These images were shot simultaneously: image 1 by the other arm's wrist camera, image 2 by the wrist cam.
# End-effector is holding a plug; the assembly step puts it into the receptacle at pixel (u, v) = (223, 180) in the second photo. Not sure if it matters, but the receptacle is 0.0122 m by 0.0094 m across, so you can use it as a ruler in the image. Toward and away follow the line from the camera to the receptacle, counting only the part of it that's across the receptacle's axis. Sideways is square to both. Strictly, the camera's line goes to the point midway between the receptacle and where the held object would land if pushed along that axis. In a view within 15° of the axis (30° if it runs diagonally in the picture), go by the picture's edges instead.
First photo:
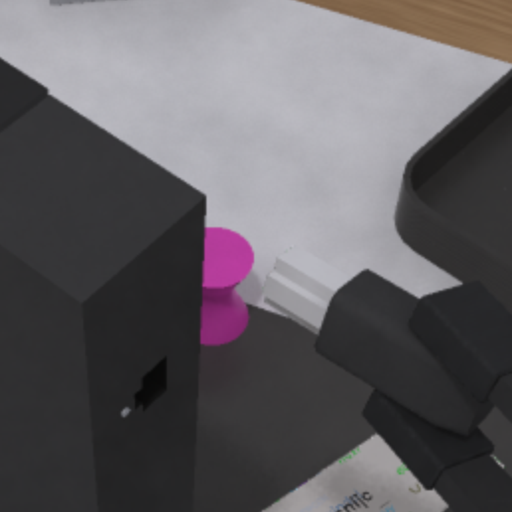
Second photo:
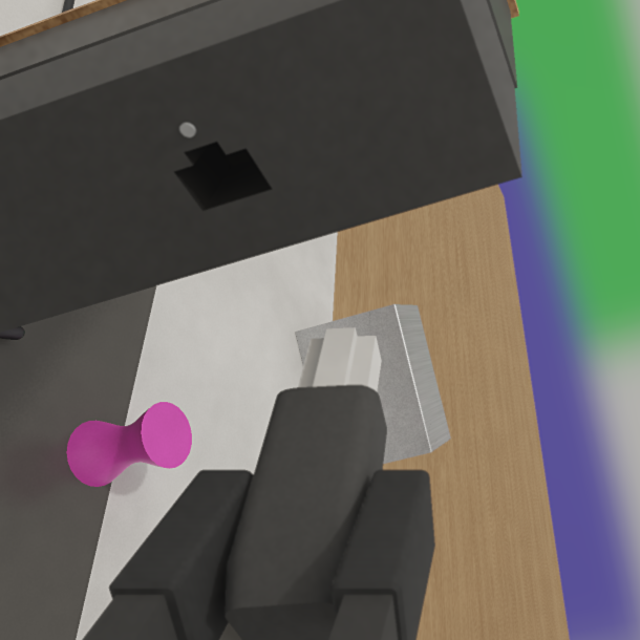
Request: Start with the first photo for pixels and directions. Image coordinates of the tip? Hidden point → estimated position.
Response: (278, 273)
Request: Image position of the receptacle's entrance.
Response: (154, 384)
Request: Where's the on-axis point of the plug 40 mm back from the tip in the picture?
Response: (447, 373)
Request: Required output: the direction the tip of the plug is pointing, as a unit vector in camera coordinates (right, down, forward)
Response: [-0.76, -0.52, 0.39]
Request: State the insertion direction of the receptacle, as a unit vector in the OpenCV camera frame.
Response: [-0.73, -0.55, 0.40]
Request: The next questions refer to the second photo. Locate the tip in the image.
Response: (346, 348)
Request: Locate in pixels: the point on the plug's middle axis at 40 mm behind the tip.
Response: (305, 555)
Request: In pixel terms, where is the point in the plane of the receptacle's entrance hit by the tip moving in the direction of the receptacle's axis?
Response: (348, 343)
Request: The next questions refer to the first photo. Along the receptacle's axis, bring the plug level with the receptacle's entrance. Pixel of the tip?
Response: (272, 269)
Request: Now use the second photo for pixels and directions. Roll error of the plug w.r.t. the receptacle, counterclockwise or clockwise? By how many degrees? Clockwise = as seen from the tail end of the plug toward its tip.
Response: clockwise, 17°
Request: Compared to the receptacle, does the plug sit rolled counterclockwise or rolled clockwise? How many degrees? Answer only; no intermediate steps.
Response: clockwise, 17°
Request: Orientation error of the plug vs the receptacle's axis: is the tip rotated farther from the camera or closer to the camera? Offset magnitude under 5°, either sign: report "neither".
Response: neither
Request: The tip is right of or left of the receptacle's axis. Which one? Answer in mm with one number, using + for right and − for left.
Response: 27.6
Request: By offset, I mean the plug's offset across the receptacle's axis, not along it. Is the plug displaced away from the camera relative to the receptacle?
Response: Yes
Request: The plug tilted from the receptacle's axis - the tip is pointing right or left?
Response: left
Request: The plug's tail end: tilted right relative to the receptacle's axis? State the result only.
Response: yes
